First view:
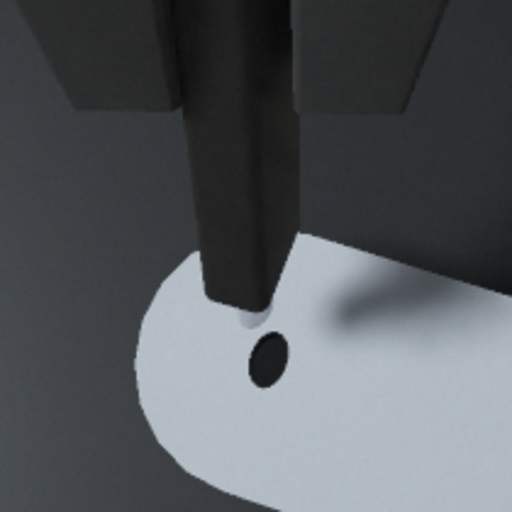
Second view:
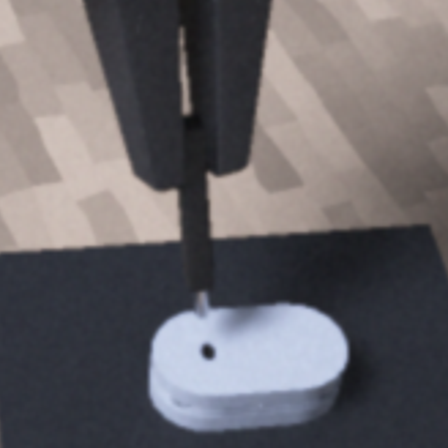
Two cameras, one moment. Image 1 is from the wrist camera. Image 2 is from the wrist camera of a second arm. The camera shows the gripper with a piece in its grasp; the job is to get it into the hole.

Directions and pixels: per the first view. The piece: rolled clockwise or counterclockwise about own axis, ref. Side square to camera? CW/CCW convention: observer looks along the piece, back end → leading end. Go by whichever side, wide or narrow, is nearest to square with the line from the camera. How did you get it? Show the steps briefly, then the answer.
Across its leading end, its midline runs from (239,301) to (272,310)
Square to the camera, that would run from (238,307) to (273,304)
So it's rolled about 22° clockwise
Answer: clockwise
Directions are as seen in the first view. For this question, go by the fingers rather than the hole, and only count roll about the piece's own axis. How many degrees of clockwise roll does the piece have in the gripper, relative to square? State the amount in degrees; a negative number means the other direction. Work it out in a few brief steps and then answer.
Across its leading end, its midline runs from (239,301) to (272,310)
Square in the fingers, that would run from (238,305) to (273,306)
So it's rolled about 16° clockwise
Answer: 16
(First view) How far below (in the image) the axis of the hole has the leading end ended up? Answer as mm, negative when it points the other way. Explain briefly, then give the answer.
Leading end at (255,306), hole at (268,359)
Gap along the axis ≈ 7.8 mm
Pushed straight in, it lands at (262,320)
Its miss has a component of 39.1 px up in the image
Scale that way ≈ 12.17 px/mm
Offset = 39.1 / 12.17 = 3.2 mm
Answer: -3.2
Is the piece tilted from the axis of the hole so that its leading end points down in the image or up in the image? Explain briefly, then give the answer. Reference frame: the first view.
Leading end at (255,306)
30 mm back along its center line: (239,39)
If it were straight, that would be at (220,221)
The difference has a component of 191.8 px up in the image
At about 17.14 px/mm, that's 191.8 / 17.14 = 11.2 mm
Its back end leans asin(11.2 / 30) = 22° that way, so its leading end points down in the image
Answer: down
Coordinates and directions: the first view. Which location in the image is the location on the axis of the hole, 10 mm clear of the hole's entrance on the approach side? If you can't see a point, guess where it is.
(261,344)
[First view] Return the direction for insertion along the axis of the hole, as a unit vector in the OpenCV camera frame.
[0.11, 0.20, 0.97]
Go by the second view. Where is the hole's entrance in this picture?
(208,351)
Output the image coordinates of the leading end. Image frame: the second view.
(201,314)
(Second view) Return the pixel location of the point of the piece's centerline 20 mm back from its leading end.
(194,218)
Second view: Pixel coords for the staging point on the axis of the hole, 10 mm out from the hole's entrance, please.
(213,317)
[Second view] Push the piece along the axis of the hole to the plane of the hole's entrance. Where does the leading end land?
(198,341)
